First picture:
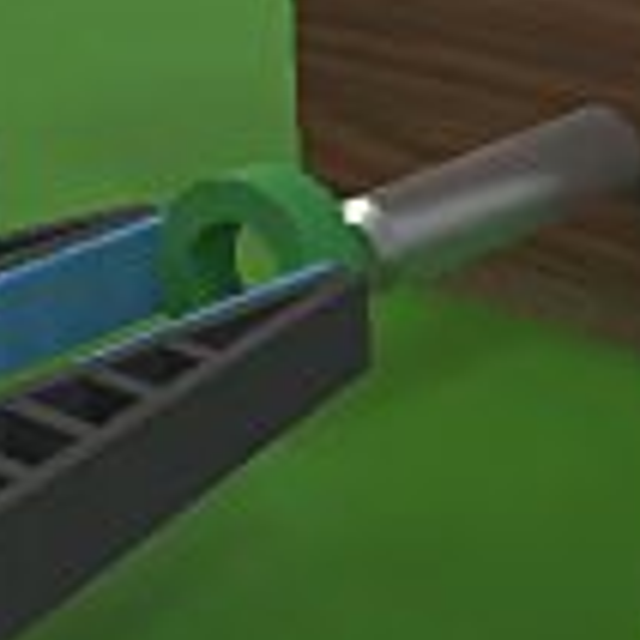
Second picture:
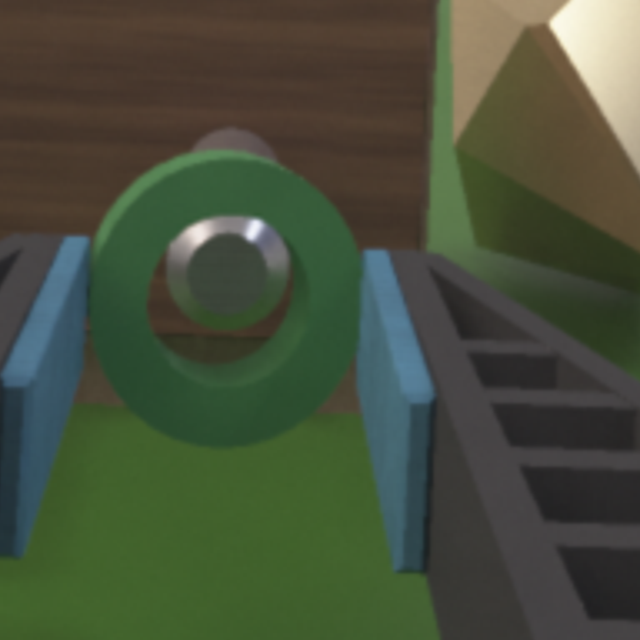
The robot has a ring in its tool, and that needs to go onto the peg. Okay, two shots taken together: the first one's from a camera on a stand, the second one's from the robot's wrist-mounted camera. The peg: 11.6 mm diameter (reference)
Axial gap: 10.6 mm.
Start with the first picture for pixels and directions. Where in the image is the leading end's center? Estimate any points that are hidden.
(282, 262)
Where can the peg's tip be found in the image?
(354, 252)
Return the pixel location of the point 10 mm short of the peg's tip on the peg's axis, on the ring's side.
(292, 277)
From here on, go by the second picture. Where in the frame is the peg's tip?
(227, 273)
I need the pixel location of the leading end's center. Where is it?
(217, 284)
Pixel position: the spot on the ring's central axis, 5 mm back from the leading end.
(223, 293)
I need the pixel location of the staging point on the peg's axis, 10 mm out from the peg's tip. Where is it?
(225, 303)
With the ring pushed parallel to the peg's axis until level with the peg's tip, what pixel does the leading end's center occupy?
(219, 253)
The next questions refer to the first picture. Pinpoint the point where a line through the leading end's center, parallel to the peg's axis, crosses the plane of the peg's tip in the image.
(347, 236)
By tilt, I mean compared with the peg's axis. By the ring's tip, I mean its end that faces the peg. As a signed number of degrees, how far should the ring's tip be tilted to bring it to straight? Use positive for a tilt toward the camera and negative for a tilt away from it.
+9°
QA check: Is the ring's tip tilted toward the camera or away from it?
The tip is tilted 9° away from the camera.
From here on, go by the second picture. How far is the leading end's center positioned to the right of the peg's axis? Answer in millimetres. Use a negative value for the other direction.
-1
